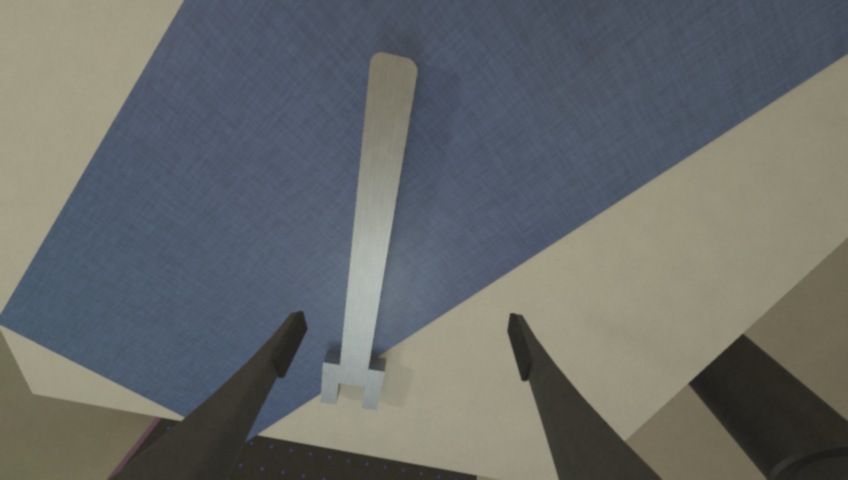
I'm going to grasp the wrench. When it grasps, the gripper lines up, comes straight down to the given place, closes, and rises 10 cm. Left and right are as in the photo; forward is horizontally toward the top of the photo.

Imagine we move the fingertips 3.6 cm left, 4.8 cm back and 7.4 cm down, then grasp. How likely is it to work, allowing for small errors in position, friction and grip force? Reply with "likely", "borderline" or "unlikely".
borderline
